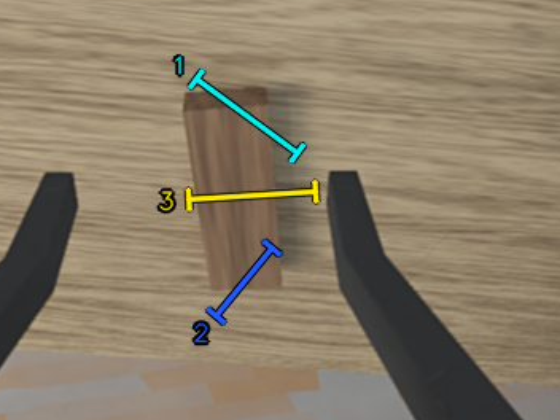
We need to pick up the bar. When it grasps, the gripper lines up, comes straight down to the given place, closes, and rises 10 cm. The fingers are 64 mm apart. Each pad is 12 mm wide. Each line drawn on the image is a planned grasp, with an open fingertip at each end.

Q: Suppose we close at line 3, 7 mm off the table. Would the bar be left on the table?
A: No
